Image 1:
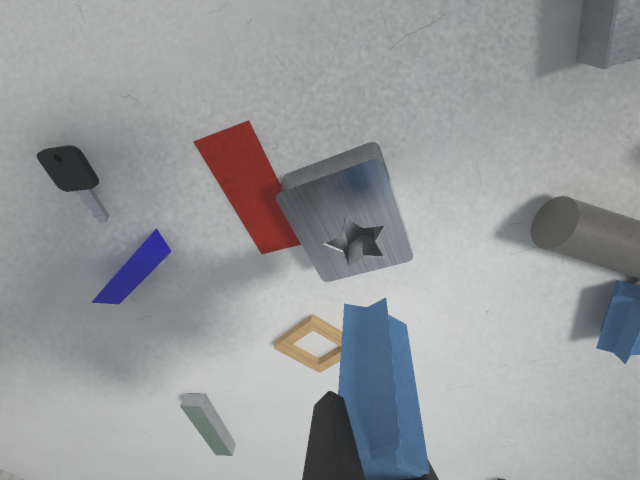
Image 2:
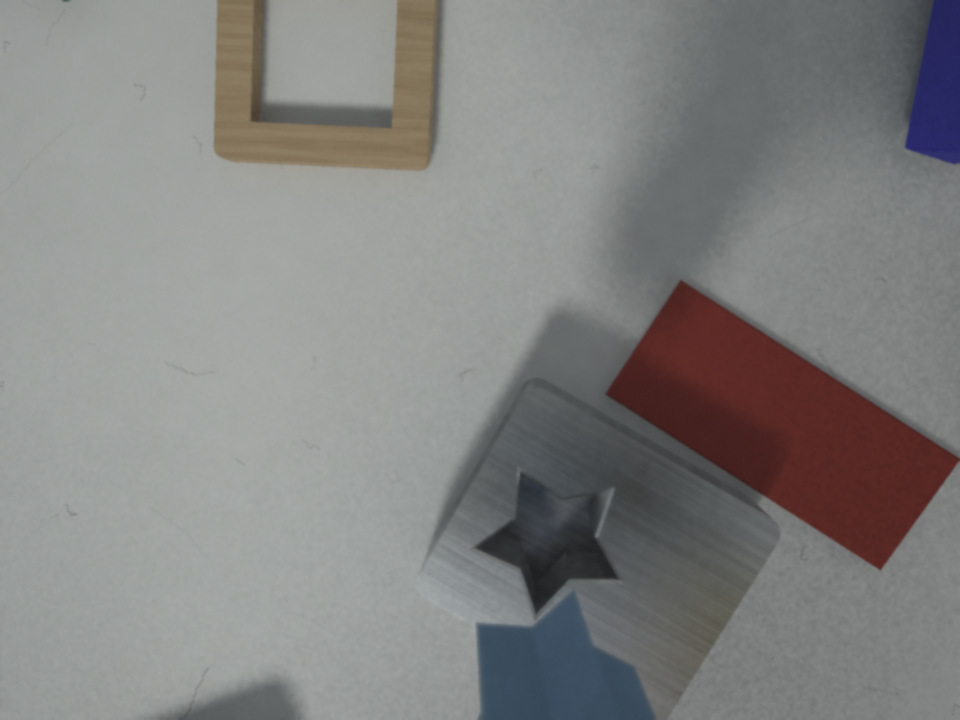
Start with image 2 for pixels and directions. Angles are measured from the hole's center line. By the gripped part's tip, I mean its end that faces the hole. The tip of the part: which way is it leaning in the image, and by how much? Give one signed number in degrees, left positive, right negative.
4°
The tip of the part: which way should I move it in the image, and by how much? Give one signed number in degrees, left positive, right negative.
-4°
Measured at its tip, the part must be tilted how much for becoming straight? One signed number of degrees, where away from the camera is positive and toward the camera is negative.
+3°
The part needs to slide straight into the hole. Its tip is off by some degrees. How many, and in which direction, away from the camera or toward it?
3 degrees, toward the camera.
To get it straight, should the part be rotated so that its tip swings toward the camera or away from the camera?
Away from the camera
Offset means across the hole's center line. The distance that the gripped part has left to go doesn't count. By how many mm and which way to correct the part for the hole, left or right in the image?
2.5 mm right
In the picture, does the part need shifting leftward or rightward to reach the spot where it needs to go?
It needs shifting rightward.
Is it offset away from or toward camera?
Away
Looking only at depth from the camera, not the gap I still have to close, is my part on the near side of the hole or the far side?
It's on the far side.
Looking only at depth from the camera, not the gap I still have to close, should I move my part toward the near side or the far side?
Toward the near side.
